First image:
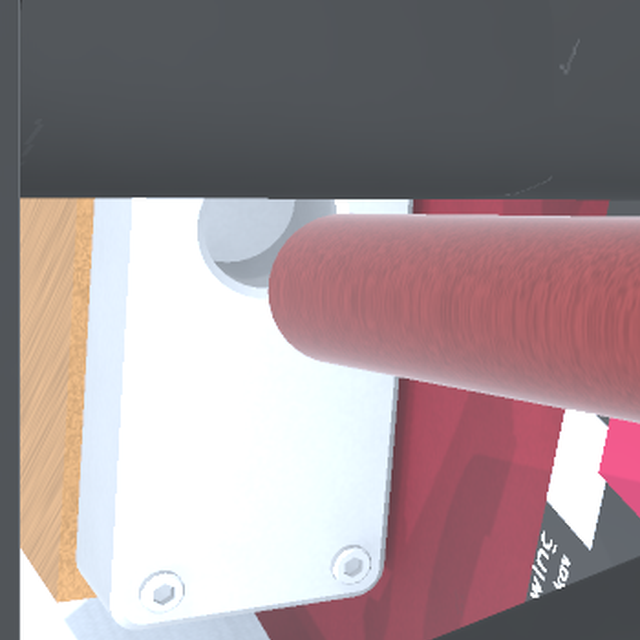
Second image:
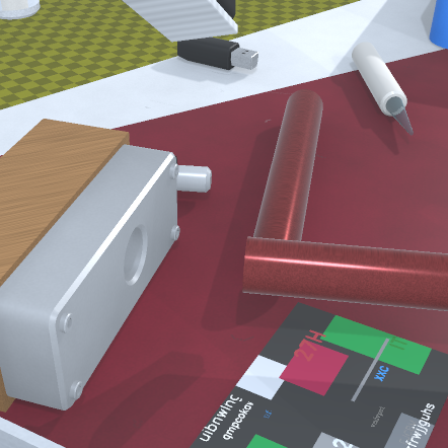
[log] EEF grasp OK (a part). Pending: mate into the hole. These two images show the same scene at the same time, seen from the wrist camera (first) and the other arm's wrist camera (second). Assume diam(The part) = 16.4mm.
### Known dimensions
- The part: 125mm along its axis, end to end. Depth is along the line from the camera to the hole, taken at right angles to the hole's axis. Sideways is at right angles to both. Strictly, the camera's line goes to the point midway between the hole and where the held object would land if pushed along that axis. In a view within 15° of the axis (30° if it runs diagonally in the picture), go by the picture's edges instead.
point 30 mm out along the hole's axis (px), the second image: (229, 273)
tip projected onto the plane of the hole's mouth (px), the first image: (238, 225)

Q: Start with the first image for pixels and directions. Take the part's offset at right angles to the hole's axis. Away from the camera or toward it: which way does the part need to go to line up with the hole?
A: away

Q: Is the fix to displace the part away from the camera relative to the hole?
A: Yes
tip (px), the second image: (245, 264)
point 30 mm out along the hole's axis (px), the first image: (368, 277)
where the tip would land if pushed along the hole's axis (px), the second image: (135, 242)
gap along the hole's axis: 35 mm
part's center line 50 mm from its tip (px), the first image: (573, 312)
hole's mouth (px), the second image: (136, 254)
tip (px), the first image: (344, 288)
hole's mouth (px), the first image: (275, 225)
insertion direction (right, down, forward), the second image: [-0.95, -0.20, 0.23]

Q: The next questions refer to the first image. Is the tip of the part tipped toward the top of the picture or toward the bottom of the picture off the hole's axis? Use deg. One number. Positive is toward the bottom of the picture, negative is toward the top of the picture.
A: 10

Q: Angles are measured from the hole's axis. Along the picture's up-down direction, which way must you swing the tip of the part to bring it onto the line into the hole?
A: Upward

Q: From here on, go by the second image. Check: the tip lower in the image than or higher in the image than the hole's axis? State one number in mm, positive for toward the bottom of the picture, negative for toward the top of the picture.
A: -4

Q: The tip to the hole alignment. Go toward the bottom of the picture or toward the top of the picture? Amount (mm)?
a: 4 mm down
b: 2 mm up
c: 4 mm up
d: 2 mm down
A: a

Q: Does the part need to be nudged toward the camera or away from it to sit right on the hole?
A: Away from it

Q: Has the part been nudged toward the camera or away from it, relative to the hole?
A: Toward it
